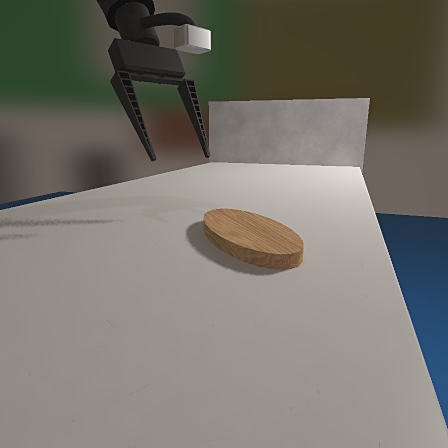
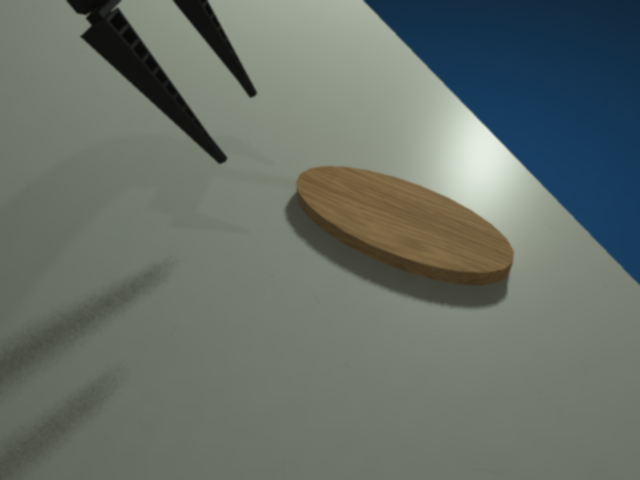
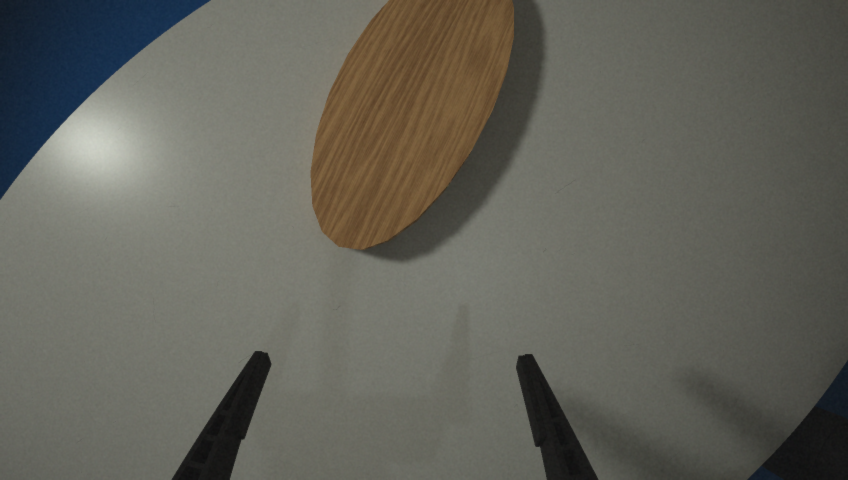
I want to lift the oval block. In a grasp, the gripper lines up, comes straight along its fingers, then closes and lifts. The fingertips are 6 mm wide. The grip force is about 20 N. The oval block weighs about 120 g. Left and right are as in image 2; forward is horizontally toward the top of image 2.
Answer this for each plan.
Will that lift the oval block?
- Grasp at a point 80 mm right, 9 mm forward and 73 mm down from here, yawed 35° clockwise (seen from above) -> Yes.
